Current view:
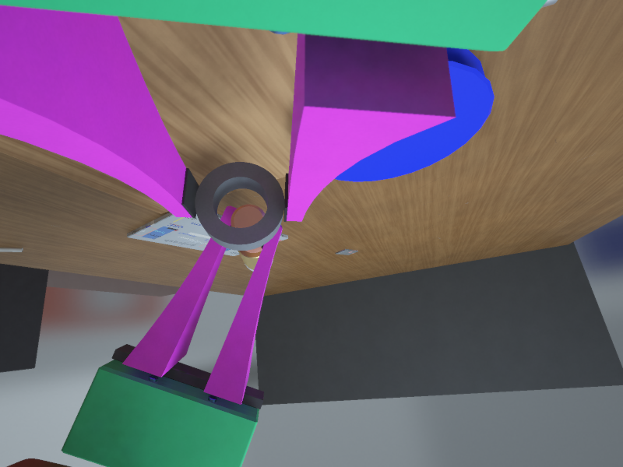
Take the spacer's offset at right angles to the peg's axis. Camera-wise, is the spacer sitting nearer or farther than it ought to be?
nearer
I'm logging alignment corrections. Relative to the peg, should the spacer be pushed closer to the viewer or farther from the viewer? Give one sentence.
It should be pushed farther from the viewer.
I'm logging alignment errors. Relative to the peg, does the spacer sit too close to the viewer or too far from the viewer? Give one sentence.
It sits too close to the viewer.
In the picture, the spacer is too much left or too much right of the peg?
Too much left
